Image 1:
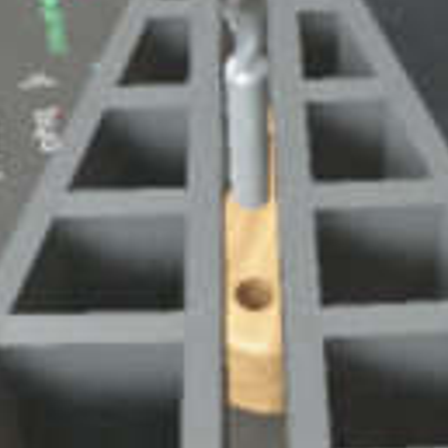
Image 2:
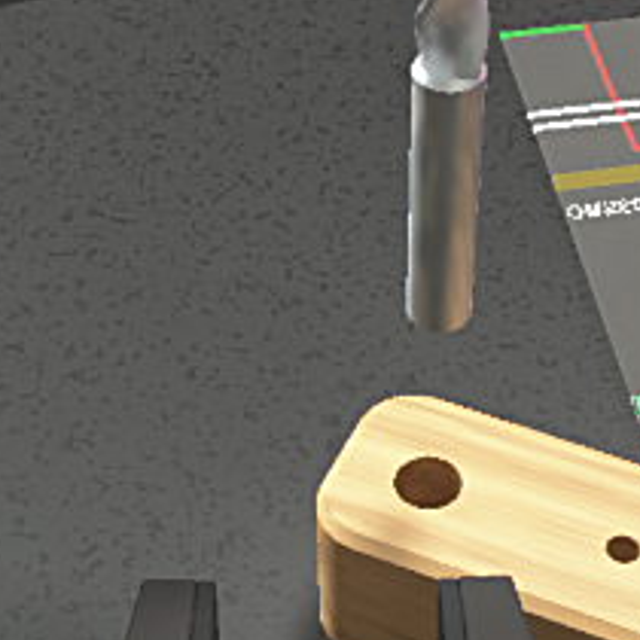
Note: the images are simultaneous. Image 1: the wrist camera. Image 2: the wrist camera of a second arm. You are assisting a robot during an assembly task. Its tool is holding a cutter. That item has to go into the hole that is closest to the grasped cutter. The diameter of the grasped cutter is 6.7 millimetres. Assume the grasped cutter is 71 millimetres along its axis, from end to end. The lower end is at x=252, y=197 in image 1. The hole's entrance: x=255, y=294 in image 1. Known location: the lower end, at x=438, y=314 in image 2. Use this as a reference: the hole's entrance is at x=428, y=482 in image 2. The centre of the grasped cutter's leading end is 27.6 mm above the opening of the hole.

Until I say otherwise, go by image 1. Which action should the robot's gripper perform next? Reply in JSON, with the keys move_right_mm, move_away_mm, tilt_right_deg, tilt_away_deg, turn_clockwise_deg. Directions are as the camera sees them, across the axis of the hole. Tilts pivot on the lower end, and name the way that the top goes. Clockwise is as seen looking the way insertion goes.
{"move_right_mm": -0.1, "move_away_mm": -0.4, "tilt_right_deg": 0, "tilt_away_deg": 0, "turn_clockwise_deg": 0}
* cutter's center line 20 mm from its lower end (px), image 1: x=249, y=117
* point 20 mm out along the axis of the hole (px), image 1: x=252, y=227
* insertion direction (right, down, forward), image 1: [0.06, 0.73, 0.68]
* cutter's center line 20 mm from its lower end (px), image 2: x=445, y=165
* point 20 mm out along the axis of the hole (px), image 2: x=433, y=363
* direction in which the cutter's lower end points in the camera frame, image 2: [0.02, 0.64, 0.77]
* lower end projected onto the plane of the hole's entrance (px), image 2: x=431, y=483
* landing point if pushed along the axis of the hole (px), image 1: x=255, y=292

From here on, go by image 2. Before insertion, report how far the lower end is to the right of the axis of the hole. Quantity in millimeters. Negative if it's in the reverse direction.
0.4
